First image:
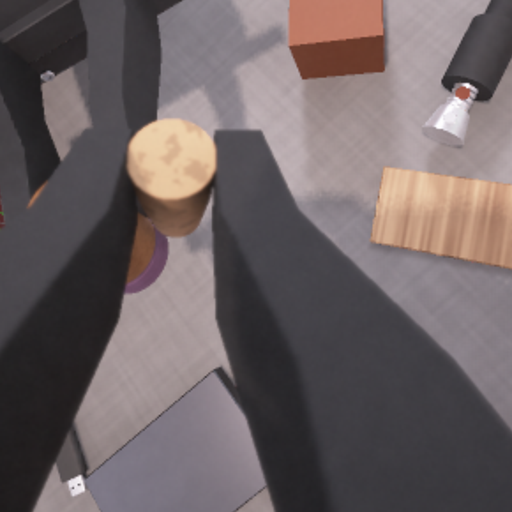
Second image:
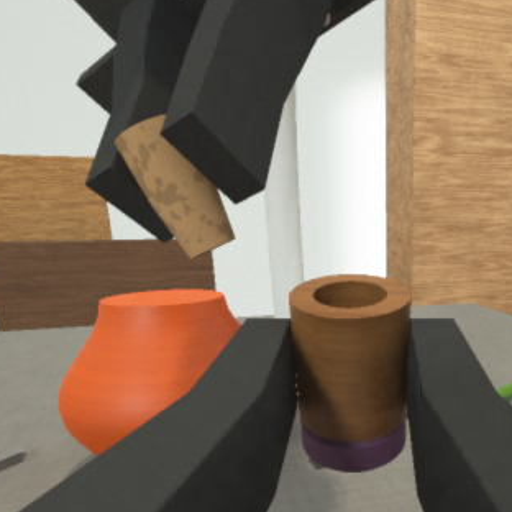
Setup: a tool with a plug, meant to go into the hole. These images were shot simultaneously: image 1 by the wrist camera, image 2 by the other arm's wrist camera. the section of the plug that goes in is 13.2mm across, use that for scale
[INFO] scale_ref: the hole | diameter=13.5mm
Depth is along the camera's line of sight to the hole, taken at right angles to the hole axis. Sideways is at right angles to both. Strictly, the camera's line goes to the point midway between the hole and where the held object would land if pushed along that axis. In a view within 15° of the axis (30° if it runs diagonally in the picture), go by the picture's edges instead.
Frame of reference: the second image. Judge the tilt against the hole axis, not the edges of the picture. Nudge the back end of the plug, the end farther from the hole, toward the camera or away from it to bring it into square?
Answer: Toward the camera
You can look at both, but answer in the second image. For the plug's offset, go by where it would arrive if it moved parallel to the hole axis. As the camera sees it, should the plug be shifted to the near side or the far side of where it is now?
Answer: the near side
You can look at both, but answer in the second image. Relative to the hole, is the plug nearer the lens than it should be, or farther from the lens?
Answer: Farther
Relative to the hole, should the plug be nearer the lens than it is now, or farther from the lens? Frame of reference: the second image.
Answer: Nearer
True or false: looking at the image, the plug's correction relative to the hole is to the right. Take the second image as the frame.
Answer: True
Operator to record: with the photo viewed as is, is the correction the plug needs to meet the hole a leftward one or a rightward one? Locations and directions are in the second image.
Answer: Rightward
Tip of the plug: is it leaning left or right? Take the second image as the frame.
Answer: Right.
